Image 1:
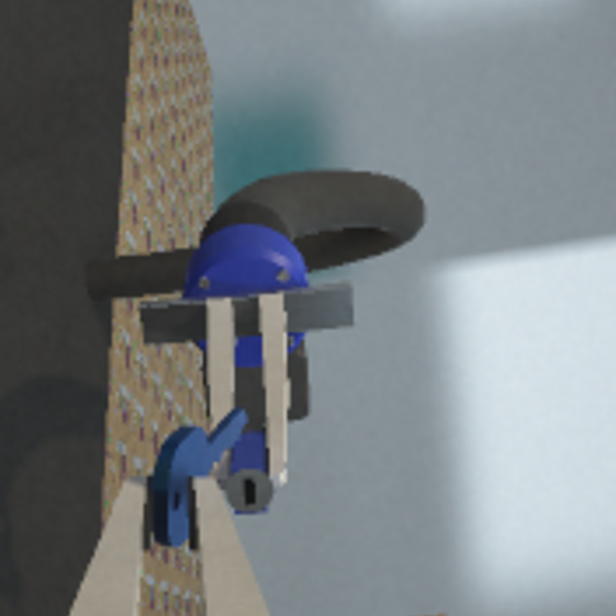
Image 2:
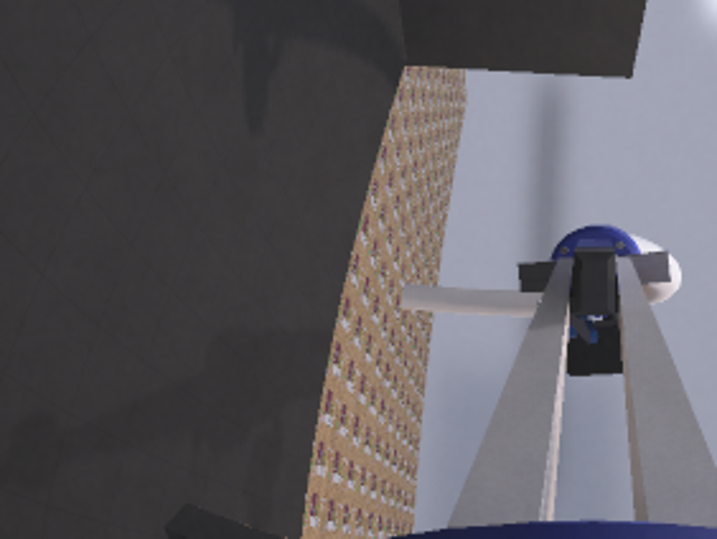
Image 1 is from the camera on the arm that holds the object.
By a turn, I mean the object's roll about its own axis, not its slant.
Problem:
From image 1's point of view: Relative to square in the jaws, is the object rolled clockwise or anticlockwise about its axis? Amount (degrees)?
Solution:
Anticlockwise, 1°
